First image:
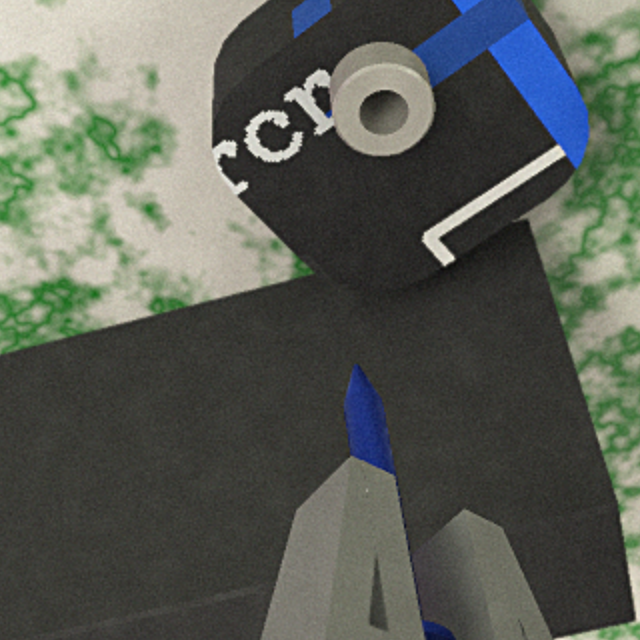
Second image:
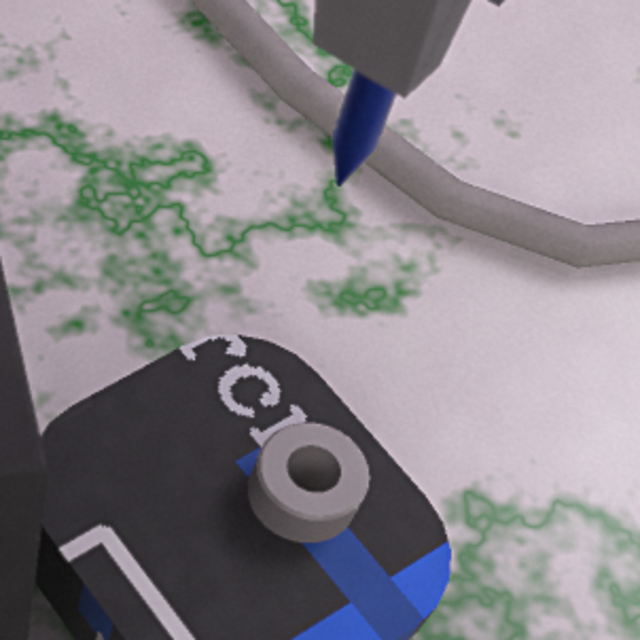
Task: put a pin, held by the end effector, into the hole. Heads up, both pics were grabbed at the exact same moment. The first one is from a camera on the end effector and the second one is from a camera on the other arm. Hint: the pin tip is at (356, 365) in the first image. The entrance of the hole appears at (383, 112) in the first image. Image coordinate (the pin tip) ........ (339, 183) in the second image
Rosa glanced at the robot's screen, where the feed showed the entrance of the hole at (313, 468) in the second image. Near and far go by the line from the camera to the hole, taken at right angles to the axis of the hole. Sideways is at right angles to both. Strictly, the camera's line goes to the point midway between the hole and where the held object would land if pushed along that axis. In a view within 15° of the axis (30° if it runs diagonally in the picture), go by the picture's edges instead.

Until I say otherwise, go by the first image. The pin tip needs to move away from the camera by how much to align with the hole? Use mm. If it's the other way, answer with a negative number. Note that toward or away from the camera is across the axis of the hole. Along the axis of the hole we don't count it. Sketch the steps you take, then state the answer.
The first image: tip at (356, 365), hole at (383, 112)
The second image: tip at (339, 183), hole at (313, 468)
Let g be the gap along the axis, d the offset away from the first image's camera, and s the offset to the right in the first image
s ≈ -7.0 mm
In the first image it looks 23.2 mm out along the axis: 0.5 g + 0.87 d + 0.04 s = 23.2
In the second image it looks 23.1 mm out along the axis: 0.54 g - 0.43 d - 0.73 s = 23.1
Solving: g = 37.6 mm, d = 5.4 mm
Final answer: -5.4
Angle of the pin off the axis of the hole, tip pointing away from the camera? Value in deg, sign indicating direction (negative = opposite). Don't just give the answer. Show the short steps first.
Tip at (356, 365)
10 mm back along its center line: (368, 437)
If it were straight, that would be at (364, 436)
The difference has a component of 1.5 px away from the camera
At about 7.7 px/mm, that's 1.5 / 7.7 = 0.2 mm
Its rear end leans asin(0.2 / 10) = 1° that way, so its tip points towards the camera
Final answer: -1
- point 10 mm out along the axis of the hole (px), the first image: (392, 157)
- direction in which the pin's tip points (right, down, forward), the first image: [-0.12, -0.70, 0.70]
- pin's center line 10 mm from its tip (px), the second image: (368, 101)
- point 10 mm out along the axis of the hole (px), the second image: (336, 420)
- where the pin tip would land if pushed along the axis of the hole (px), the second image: (254, 415)
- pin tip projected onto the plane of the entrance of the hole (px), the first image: (332, 161)
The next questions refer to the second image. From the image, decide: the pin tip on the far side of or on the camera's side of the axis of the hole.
far side
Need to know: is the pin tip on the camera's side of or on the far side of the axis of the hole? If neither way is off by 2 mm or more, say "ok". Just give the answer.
far side
